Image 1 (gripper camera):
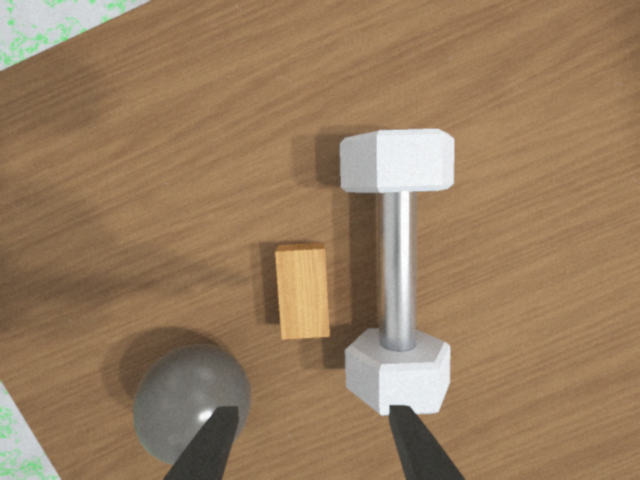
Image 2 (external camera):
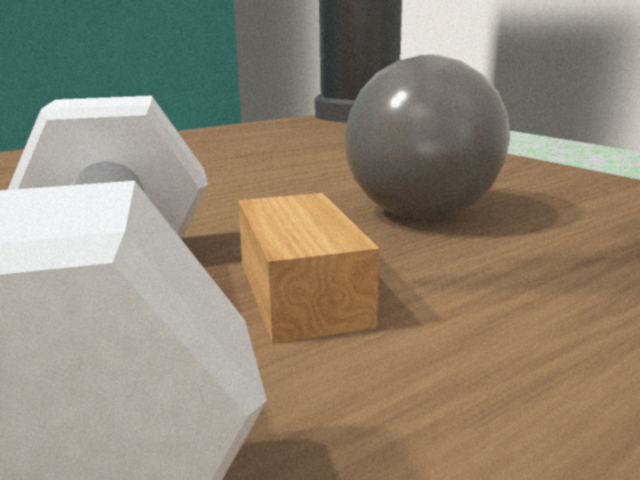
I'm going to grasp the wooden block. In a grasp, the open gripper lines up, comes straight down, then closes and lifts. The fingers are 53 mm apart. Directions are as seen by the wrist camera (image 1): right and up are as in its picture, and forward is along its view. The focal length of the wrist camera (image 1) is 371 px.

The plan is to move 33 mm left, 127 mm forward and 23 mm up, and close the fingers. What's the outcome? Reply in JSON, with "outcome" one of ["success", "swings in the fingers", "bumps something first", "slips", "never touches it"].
{"outcome": "bumps something first"}

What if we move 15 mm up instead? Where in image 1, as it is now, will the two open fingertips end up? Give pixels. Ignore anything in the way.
(238, 369) and (388, 368)

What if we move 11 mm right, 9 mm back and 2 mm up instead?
(266, 420) and (427, 418)

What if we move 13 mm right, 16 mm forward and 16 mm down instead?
(279, 435) and (413, 433)

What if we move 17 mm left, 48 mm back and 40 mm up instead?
(111, 336) and (350, 335)

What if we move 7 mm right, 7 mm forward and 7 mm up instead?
(262, 384) and (404, 383)

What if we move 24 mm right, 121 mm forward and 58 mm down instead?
(313, 416) and (390, 415)

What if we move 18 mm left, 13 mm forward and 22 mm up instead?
(200, 340) and (337, 340)
